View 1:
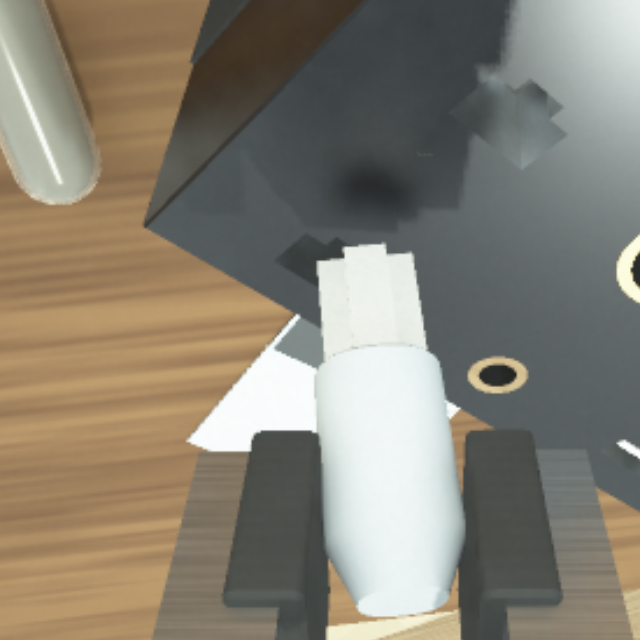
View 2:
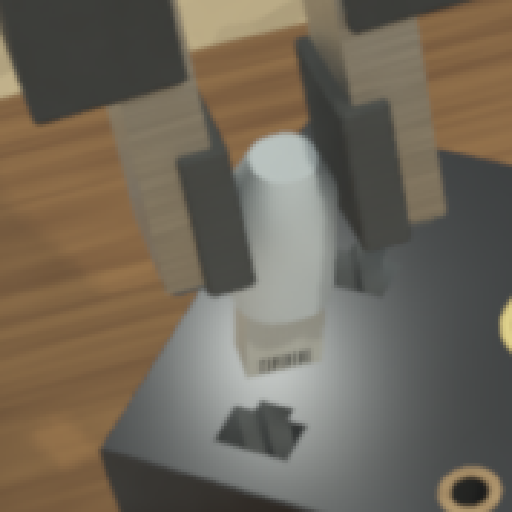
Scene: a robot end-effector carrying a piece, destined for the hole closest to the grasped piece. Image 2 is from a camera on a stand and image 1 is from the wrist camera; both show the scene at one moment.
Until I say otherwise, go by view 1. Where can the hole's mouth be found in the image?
(325, 269)
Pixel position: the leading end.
(365, 272)
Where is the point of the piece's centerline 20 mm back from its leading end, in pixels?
(381, 412)
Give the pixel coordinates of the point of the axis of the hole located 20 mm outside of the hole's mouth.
(311, 388)
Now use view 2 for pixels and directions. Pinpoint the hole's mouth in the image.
(260, 433)
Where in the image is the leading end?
(278, 353)
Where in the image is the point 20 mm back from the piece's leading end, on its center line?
(280, 264)
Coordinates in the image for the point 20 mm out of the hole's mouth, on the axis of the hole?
(238, 343)
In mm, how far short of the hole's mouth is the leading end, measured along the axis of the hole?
7.2 mm
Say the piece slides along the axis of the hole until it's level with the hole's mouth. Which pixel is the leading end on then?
(285, 385)
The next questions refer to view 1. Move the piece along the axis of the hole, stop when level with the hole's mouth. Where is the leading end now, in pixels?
(368, 231)
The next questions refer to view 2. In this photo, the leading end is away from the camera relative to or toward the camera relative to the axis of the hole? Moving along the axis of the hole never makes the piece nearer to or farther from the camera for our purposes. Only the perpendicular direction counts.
Away
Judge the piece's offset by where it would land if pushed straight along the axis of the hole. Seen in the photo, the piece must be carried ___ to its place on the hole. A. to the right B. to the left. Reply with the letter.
B
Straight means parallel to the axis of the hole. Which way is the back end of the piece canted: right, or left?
It's canted right.
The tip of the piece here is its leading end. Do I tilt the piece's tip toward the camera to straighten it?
Yes.
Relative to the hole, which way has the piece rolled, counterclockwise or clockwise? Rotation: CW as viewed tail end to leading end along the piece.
Counterclockwise
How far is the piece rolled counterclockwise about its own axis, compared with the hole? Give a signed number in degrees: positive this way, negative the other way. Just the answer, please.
42
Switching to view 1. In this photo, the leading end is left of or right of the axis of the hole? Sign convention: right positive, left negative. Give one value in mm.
5.2
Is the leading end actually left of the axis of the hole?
No
